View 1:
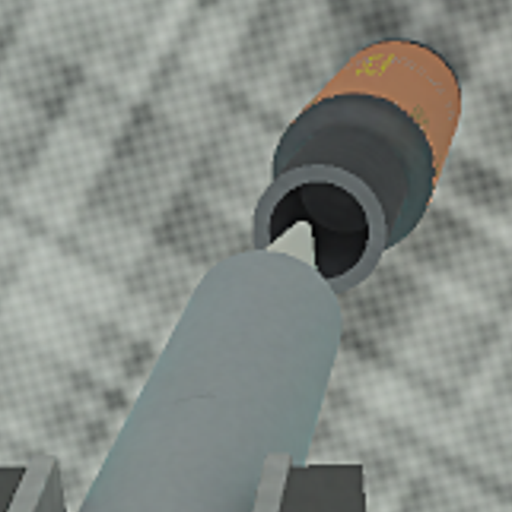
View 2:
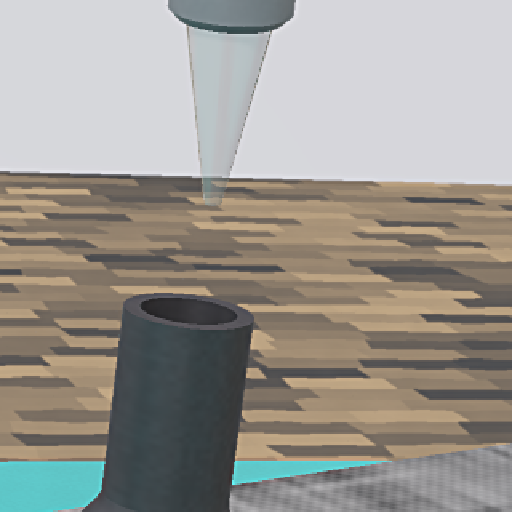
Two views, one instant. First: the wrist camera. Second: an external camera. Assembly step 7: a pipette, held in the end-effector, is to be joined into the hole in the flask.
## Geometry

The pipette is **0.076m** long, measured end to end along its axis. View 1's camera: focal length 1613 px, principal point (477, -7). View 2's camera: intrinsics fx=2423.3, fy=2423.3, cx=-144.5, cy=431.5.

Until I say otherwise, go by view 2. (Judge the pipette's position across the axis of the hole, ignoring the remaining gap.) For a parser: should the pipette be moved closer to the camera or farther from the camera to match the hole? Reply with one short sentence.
It should be moved closer to the camera.

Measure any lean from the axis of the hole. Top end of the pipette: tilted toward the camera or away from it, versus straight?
Toward

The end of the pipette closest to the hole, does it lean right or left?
It leans right.

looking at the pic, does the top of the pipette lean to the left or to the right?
left

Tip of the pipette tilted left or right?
Right

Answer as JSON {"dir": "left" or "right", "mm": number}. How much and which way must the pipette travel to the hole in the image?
{"dir": "left", "mm": 1.0}

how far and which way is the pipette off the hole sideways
1.0 mm right
